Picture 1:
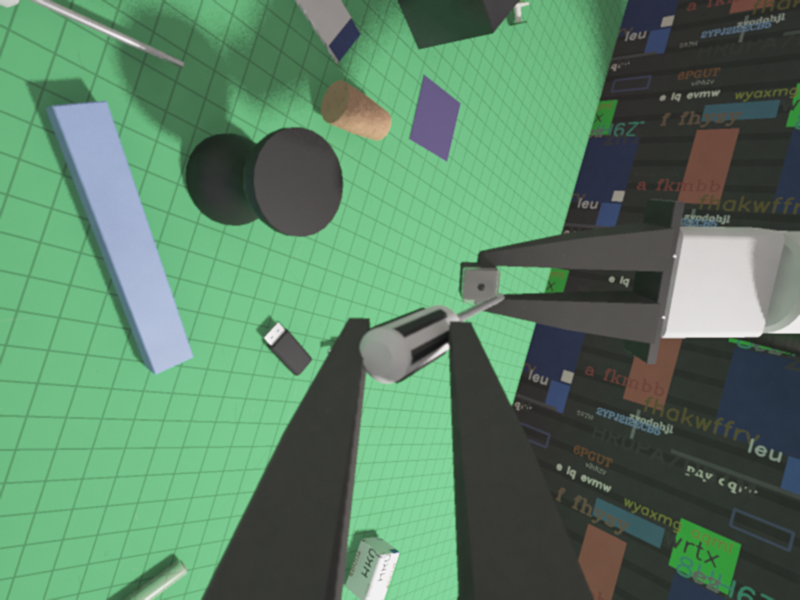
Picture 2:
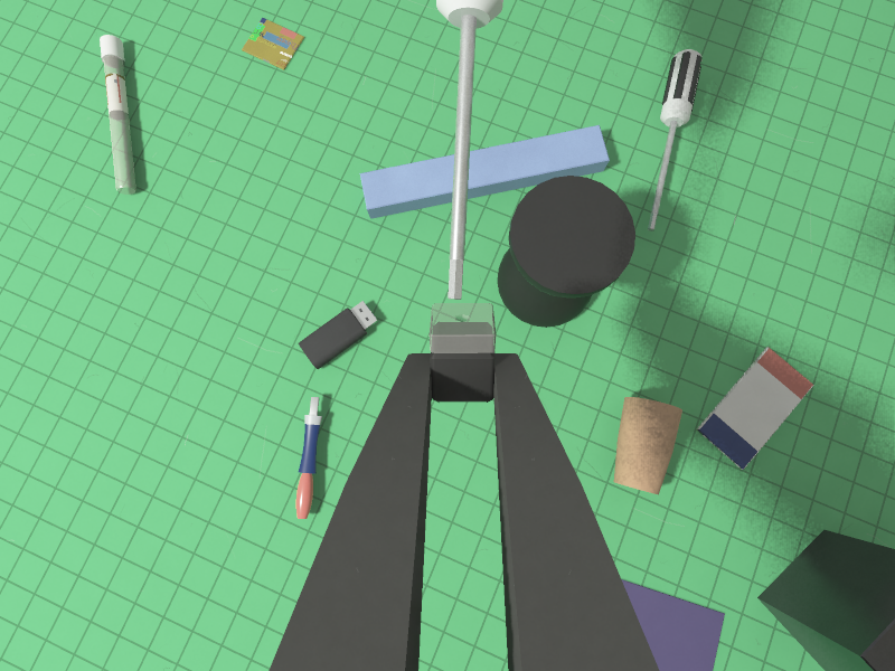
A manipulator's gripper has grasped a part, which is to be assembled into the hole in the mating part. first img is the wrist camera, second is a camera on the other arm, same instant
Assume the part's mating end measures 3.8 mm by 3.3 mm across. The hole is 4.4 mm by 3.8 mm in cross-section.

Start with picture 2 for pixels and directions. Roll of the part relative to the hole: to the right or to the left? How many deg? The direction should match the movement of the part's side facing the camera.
Unclear from this view: somewhere between 26° left and 5° right. I'd look again from closer, or from another side.
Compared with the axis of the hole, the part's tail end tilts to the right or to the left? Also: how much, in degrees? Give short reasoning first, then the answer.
Tip at (454, 299)
50 mm back along its center line: (464, 97)
If it were straight, that would be at (452, 83)
The difference has a component of 12.7 px to the right
At about 4.42 px/mm, that's 12.7 / 4.42 = 2.9 mm
Its tail end leans asin(2.9 / 50) = 3° that way, so its tip points to the left
Answer: 3° right
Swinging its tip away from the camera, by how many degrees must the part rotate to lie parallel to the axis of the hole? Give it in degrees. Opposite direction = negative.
28
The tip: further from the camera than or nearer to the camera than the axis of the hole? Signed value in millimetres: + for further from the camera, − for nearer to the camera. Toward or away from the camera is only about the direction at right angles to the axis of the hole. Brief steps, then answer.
Picture 2: tip at (454, 299), hole at (462, 318)
Picture 1: tip at (500, 296), hole at (481, 287)
Let g be the gap along the axis, d the offset away from picture 2's camera, and s the offset to the right in picture 2
s ≈ -2.0 mm
In picture 2 it looks 4.8 mm out along the axis: 0.87 g + 0.5 d = 4.8
In picture 1 it looks 5.9 mm across the axis (right is positive): -0.84 d + 0.54 s = 5.9
Solving: g = 10.3 mm, d = -8.3 mm
Answer: -8.3
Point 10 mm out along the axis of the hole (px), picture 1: (484, 291)
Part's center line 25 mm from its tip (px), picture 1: (483, 305)
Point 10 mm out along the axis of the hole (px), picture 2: (462, 285)
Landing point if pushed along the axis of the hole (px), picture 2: (455, 333)
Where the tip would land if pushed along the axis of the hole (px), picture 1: (497, 291)
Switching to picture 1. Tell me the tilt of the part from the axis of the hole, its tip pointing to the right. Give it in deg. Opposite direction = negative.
27
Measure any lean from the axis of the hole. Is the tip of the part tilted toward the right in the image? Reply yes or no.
yes
